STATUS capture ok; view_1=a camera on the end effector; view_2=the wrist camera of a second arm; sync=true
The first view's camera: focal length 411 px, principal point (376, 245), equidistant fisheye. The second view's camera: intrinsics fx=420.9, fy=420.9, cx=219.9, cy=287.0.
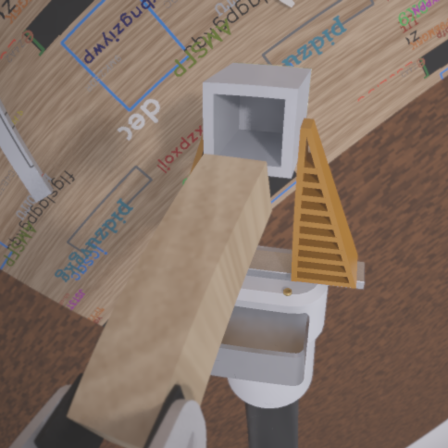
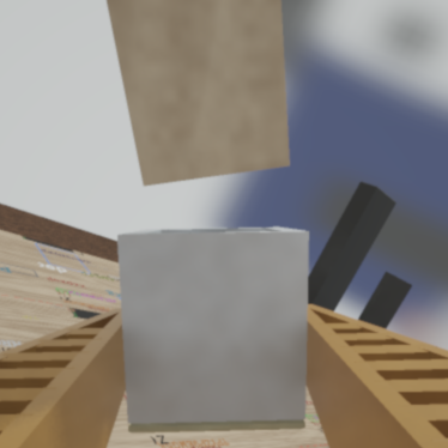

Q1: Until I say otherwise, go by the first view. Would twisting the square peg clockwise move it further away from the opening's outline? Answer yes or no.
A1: No
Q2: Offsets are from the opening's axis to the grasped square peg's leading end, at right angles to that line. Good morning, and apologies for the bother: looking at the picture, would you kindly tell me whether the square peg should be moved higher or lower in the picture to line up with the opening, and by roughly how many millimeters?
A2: Higher, by 15.8 mm
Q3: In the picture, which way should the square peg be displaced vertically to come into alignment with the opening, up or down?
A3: Up
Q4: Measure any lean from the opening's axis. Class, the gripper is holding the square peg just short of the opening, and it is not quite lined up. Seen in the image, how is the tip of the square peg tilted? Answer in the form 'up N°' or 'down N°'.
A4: up 14°
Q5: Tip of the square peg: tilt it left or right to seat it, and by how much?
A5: Left by 9°
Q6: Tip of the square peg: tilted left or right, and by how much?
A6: Right by 9°
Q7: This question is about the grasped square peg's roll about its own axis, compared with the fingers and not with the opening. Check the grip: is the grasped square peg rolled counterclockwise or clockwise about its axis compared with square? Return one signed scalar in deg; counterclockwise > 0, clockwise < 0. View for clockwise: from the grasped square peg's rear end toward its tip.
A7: -4
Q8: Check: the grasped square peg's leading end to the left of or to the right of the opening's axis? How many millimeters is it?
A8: left, 2.4 mm
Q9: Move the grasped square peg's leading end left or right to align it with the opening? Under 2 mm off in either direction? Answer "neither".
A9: right
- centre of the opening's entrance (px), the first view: (247, 131)
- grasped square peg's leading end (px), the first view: (238, 182)
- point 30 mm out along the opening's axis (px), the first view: (224, 163)
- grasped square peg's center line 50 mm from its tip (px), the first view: (184, 293)
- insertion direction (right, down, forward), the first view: [-0.02, -0.58, 0.81]
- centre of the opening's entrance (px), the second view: (213, 230)
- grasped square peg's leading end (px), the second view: (212, 165)
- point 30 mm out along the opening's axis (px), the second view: (210, 94)
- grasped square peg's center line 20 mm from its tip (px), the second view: (197, 46)
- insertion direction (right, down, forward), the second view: [0.02, 0.99, 0.16]
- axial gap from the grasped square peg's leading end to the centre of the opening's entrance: 12.9 mm
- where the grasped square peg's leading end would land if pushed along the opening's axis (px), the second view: (213, 232)
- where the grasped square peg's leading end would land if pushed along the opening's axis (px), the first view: (247, 168)
